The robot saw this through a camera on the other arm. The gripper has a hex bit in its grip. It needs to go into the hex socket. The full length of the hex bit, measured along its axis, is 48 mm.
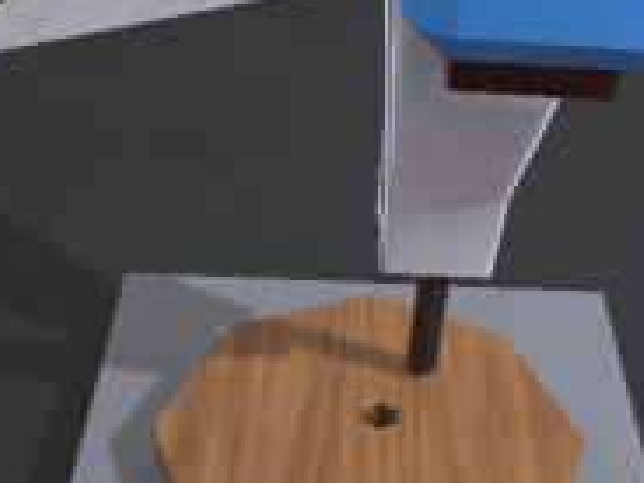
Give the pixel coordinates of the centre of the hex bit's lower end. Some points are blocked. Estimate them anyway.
(420, 366)

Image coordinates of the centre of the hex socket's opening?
(379, 412)

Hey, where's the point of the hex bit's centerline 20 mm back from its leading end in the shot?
(431, 292)

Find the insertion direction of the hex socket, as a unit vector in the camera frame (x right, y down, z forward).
[-0.06, 0.72, 0.70]

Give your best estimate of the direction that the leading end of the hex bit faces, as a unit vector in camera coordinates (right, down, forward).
[-0.09, 0.71, 0.69]

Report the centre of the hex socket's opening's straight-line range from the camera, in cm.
21.0 cm

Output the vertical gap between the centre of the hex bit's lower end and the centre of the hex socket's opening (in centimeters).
0.12 cm

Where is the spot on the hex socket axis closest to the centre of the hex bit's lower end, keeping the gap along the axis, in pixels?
(379, 408)

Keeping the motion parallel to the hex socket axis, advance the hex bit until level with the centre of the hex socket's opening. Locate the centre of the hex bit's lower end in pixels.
(420, 370)

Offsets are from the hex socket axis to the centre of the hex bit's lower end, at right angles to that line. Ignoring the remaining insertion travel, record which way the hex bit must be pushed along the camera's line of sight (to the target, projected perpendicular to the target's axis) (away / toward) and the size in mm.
Toward, 13.5 mm

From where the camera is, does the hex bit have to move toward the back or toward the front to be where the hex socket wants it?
front

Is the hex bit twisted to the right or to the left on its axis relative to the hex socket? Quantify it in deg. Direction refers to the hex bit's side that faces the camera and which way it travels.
Can't tell exactly from this view: probably between 9 degrees left and 25 degrees right. A closer look or another angle would help.

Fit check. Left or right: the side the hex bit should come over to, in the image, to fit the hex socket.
Left

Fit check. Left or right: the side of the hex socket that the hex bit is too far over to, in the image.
Right
